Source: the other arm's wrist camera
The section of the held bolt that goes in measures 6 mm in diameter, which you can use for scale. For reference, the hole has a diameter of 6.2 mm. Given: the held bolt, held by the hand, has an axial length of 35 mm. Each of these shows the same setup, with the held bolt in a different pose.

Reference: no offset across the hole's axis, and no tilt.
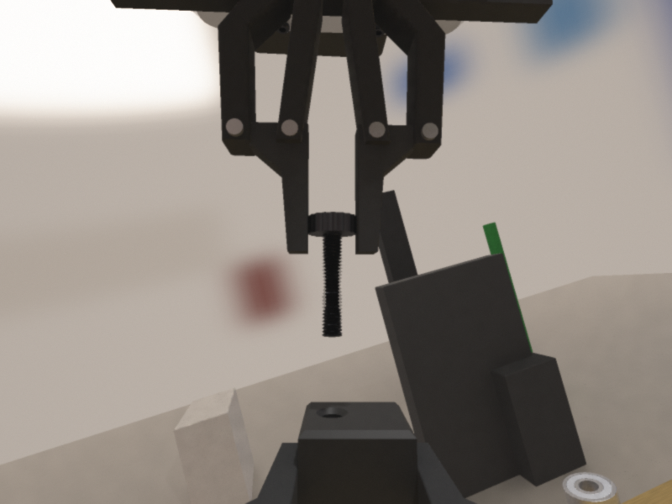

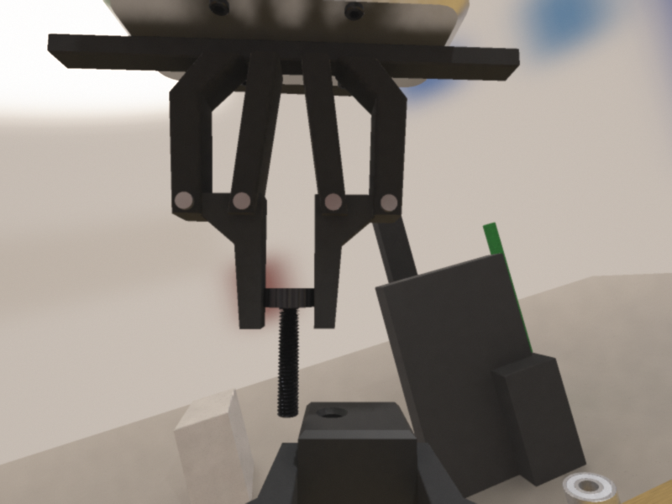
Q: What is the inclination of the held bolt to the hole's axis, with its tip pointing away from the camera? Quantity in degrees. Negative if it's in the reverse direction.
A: 0

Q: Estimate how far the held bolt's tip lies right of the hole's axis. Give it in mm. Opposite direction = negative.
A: -12.2

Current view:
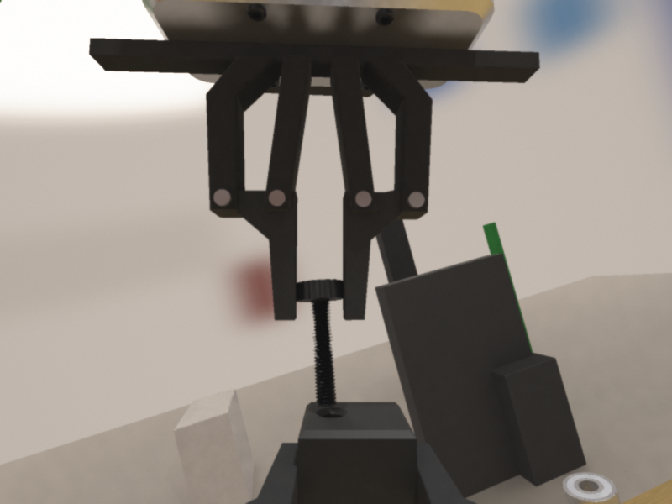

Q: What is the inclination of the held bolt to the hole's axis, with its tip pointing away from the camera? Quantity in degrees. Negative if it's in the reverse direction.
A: -6

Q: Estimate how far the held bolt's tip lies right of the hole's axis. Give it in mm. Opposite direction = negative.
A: -1.6

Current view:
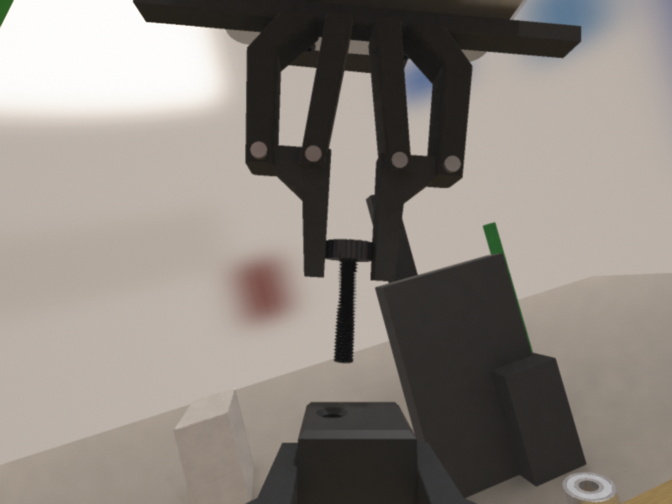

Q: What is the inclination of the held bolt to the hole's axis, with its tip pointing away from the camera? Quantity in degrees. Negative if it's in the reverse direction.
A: 0

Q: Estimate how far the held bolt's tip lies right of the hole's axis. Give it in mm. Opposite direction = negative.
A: 3.2

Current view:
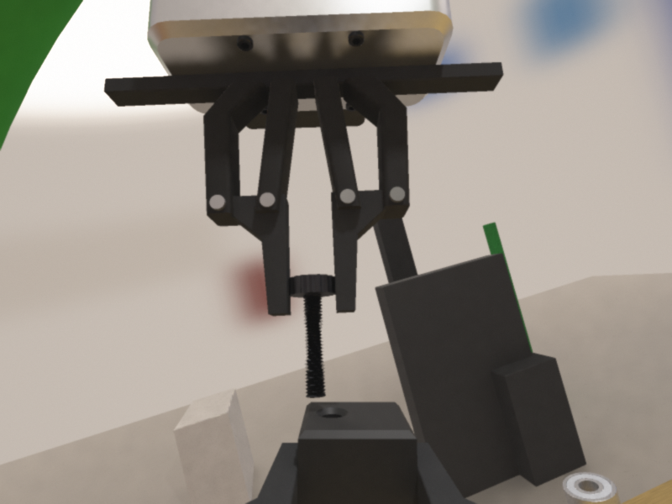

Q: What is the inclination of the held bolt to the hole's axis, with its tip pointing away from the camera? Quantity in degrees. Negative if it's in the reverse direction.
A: -8

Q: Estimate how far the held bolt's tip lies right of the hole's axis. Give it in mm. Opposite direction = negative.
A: -4.6

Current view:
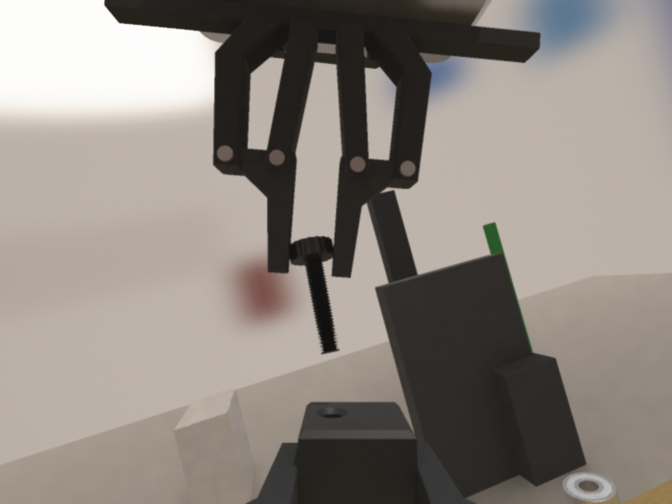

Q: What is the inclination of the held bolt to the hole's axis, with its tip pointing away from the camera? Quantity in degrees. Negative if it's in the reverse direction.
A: -10

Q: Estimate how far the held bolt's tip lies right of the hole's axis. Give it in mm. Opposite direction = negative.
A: -0.5

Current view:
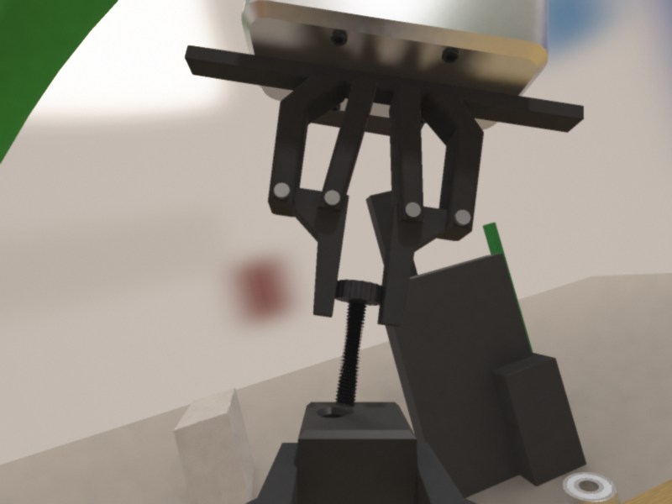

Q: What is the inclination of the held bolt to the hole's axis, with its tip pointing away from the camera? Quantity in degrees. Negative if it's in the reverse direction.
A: -9

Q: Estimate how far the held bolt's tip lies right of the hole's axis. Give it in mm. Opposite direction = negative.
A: 3.6

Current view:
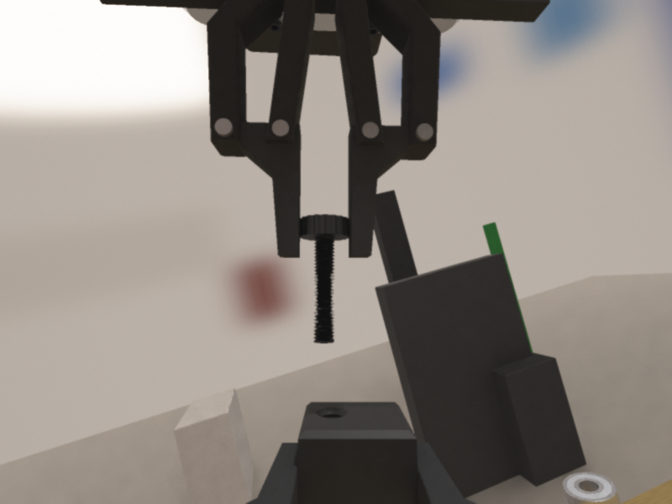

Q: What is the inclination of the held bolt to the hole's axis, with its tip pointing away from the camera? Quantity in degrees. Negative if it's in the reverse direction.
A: -1

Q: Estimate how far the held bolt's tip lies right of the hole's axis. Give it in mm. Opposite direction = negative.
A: -2.3
